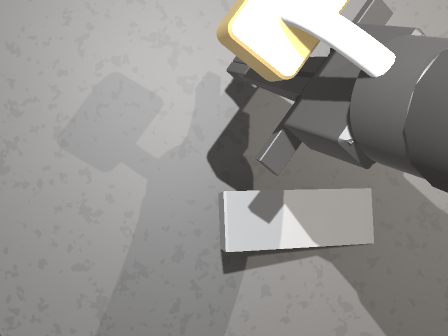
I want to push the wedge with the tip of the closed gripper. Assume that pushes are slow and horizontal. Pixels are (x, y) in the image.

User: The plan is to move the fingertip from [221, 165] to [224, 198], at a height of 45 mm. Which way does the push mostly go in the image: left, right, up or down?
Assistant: down

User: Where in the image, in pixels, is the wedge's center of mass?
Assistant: [276, 219]

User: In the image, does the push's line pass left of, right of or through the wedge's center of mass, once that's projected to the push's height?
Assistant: Left of it

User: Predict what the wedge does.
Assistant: It slides, and turns counterclockwise by about 15° (seen from above).
